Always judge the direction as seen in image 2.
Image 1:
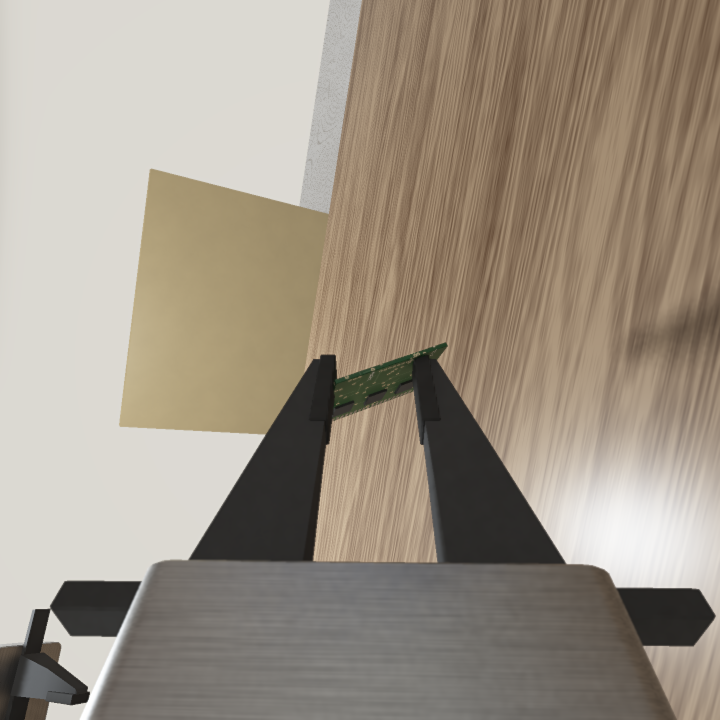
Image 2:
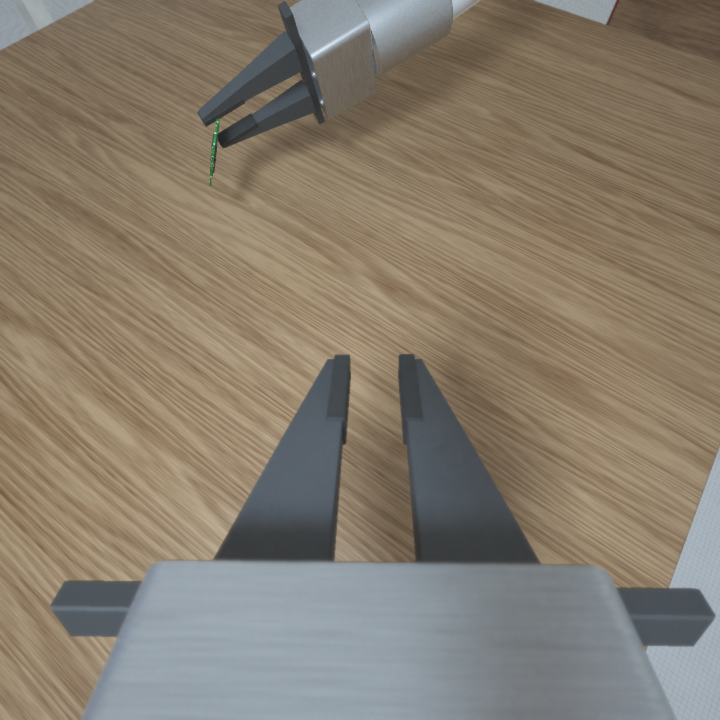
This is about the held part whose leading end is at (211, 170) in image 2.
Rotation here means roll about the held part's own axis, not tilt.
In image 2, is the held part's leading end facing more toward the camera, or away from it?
Toward
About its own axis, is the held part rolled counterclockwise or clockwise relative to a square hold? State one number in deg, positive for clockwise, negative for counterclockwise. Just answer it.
+24.9
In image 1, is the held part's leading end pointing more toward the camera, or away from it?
Away
